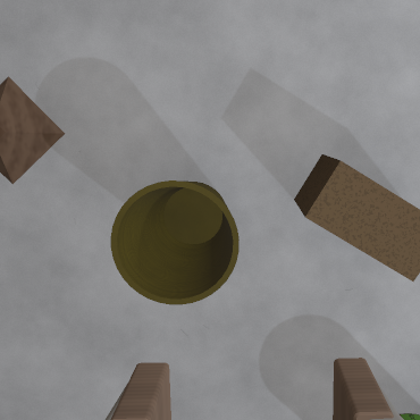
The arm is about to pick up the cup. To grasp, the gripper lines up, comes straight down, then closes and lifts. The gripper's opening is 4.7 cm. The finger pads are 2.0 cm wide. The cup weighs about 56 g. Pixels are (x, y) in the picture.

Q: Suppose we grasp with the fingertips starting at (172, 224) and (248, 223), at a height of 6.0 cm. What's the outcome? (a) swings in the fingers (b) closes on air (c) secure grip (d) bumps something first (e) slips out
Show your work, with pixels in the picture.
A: Way in: clear.
The fingers overlap it by 2.4 cm from their tips.
Width at the pads: 0.8 cm
Once gripped, the pads press on it about 10° from head-on.
Weight: about 56 g
Center of mass: (186, 226), 3.3 cm horizontally from the middle of where it's gripped
The pads can hold that.
Answer: c
